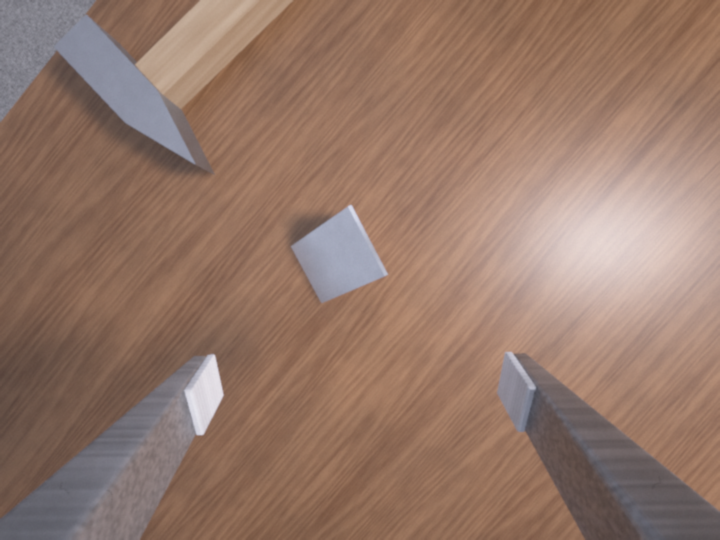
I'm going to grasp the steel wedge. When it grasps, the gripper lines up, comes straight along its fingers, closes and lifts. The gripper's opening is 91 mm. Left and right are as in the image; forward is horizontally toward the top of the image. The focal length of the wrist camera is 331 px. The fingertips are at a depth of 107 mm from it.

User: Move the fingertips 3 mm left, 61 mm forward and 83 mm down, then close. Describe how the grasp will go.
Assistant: It swings in the fingers, since they grip too far from its center of mass.

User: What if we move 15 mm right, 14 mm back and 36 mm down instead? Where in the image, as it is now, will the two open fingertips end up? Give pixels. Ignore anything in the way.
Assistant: [289, 375] and [497, 373]

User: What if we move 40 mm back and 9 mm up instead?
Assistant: [210, 516] and [509, 513]

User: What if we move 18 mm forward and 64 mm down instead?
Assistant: [271, 295] and [448, 294]

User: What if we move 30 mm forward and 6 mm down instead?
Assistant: [224, 281] and [494, 279]
